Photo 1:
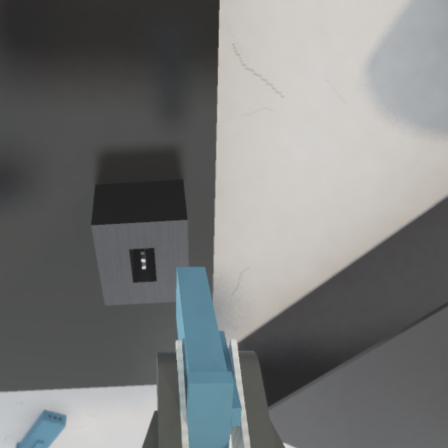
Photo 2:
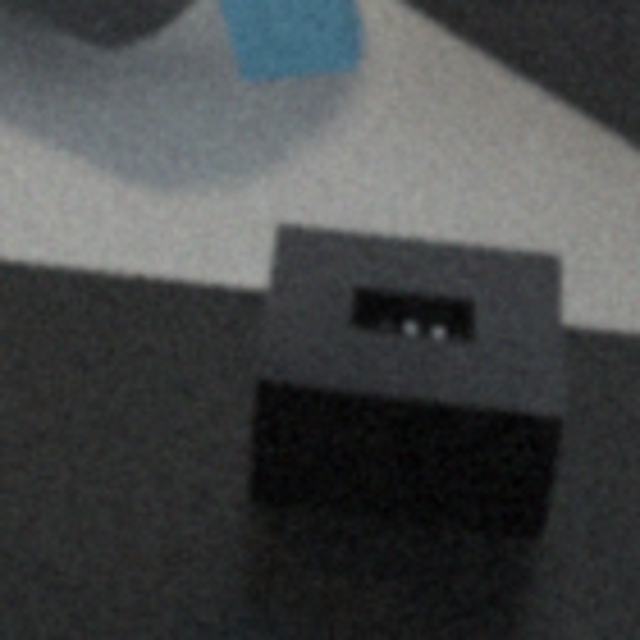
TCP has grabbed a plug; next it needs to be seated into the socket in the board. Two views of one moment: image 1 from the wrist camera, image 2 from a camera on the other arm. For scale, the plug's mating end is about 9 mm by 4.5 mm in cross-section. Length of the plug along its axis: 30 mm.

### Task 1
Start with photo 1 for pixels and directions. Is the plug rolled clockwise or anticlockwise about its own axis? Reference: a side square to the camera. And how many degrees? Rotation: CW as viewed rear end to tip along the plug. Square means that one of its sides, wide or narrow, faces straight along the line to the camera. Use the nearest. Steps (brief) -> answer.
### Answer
Across its tip, its midline runs from (176,290) to (203,290)
Square to the camera, that would run from (176,292) to (203,288)
So it's rolled about 9° clockwise
Final answer: clockwise, 9 degrees
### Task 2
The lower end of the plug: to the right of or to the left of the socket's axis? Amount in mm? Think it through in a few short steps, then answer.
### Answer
Tip at (190,290), socket at (143,265)
Gap along the axis ≈ 16.6 mm
Pushed straight in, it lands at (183,225)
Its miss has a component of 42.4 px to the right
Scale that way ≈ 5.17 px/mm
Offset = 42.4 / 5.17 = 8.2 mm
Final answer: right, 8.2 mm
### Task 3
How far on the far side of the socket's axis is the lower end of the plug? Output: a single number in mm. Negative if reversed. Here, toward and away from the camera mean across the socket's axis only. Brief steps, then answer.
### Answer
Photo 1: tip at (190,290), socket at (143,265)
Photo 2: tip at (304,61), socket at (413,314)
Let g be the gap along the axis, d the offset away from photo 1's camera, and s the offset to the right in photo 1
s ≈ 8.2 mm
In photo 1 it looks 4.1 mm out along the axis: 0.7 g + 0.71 d - 0.04 s = 4.1
In photo 2 it looks -10.4 mm across the axis (right is positive): 1.0 d - 0.03 s = -10.4
Solving: g = 16.6 mm, d = -10.2 mm
Final answer: -10.2
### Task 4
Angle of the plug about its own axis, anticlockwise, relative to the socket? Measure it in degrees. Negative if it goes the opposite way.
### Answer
-3
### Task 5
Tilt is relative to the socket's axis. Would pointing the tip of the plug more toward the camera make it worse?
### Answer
No
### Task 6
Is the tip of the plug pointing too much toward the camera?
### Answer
No
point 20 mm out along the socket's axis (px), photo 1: (144,347)
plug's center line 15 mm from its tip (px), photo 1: (198,344)
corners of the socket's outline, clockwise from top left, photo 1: (128,249), (154,247), (156,281), (132,282)
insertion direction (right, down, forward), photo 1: [-0.01, -0.67, 0.74]
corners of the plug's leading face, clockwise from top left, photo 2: (252,51), (365,38), (358,72), (243,85)
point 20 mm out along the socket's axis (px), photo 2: (438,103)
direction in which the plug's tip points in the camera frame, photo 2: [0.28, 0.85, 0.46]
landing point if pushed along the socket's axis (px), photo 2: (291,229)
